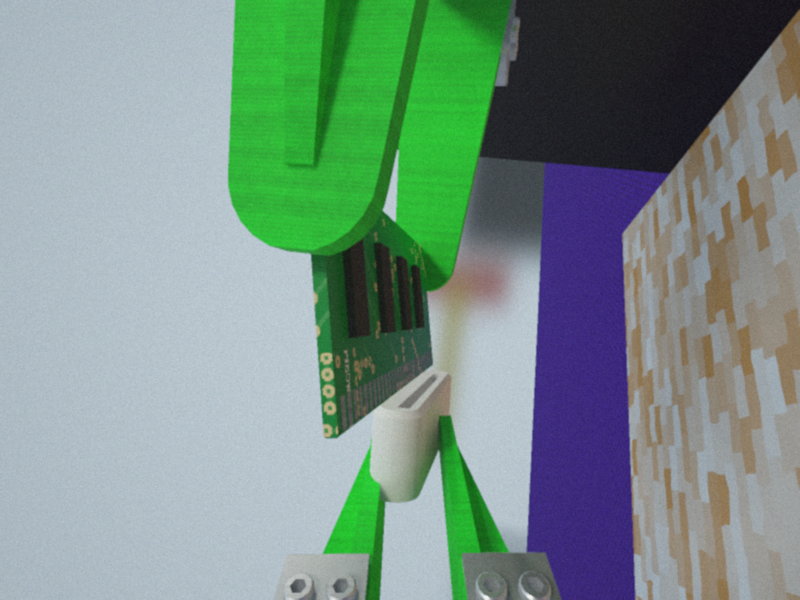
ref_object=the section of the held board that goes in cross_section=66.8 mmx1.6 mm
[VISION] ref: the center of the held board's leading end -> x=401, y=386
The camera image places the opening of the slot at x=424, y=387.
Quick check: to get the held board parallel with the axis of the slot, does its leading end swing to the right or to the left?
Left

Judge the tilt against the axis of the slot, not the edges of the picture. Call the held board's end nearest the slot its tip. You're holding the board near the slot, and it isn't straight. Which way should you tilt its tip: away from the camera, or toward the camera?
away

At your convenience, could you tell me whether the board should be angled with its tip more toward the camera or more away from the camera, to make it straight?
Away

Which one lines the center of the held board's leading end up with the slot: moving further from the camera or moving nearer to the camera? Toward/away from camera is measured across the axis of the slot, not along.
Further

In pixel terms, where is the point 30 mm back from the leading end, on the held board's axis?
x=388, y=221

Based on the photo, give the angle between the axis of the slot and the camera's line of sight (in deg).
80°

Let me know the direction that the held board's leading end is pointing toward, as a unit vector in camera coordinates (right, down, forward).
[0.08, 1.00, -0.06]

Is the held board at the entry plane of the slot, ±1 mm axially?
No

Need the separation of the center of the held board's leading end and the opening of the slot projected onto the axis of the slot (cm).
1.30 cm

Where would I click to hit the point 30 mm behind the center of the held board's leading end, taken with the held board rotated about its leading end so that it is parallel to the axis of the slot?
x=411, y=220

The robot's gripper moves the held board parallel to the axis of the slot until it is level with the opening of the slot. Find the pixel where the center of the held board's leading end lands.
x=397, y=459
